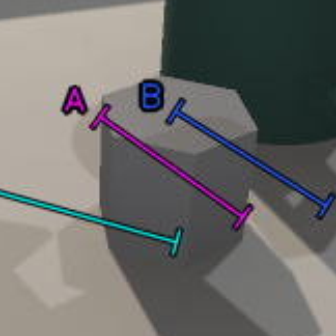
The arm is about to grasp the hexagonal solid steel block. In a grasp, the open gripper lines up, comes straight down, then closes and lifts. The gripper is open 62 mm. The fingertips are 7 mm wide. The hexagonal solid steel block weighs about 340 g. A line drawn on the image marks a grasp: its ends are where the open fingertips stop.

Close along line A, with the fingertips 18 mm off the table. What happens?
It's held firmly, and lifts cleanly.
